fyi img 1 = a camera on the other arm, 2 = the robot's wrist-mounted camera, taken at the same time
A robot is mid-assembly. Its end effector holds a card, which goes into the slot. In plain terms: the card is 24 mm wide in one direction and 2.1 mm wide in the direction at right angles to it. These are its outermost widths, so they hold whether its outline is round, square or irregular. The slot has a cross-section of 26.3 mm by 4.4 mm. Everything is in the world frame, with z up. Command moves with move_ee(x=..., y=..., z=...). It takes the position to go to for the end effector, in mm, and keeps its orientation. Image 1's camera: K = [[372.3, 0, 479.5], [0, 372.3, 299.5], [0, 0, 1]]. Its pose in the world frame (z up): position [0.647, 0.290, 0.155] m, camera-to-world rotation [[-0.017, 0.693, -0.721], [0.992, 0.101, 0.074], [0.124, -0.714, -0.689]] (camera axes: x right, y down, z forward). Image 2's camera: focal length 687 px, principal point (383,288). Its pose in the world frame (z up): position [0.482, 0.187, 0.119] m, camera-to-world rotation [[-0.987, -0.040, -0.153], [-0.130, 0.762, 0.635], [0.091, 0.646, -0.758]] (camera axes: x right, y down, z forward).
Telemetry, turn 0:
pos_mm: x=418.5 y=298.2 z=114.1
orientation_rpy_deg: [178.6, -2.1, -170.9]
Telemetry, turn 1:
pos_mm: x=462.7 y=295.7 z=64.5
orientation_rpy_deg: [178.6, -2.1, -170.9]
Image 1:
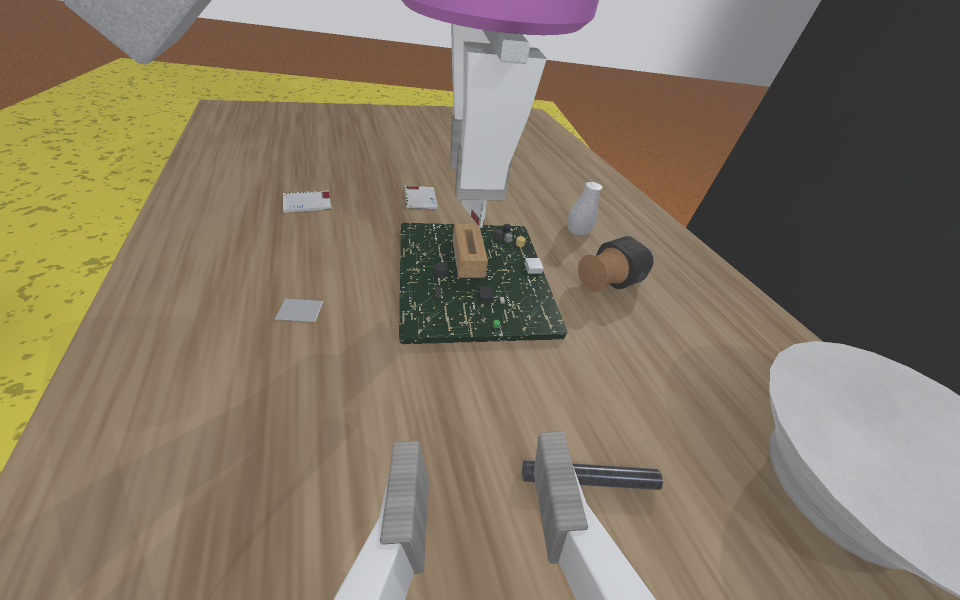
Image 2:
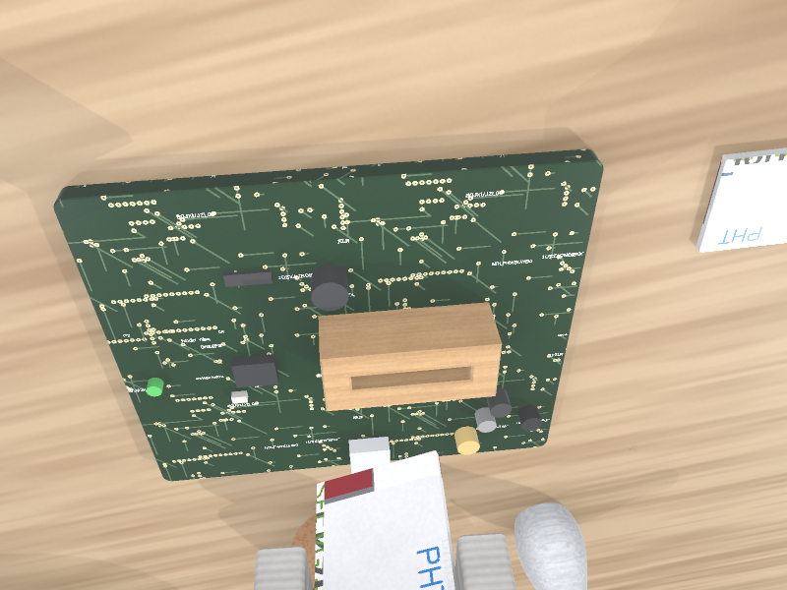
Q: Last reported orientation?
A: [178.6, -2.1, -170.9]

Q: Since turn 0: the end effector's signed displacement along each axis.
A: x=44.2 y=-2.5 z=-49.6

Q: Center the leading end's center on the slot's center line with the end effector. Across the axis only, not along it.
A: move_ee(x=452.9, y=296.8, z=64.5)
